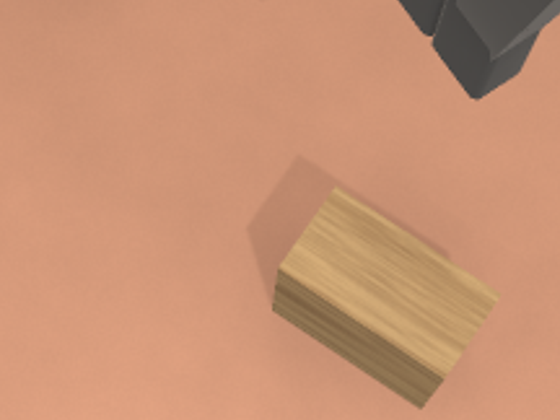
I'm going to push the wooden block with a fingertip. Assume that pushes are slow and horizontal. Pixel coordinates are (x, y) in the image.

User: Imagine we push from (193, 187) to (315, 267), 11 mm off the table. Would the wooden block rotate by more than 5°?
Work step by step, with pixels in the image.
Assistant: In the image, it goes mostly right.
The center of mass is at (380, 302). Projected to the push's height, it's at (377, 309).
The push's line passes through the center of mass.
Pushing right, through the center of mass, slides it with almost no turn.
Answer: No
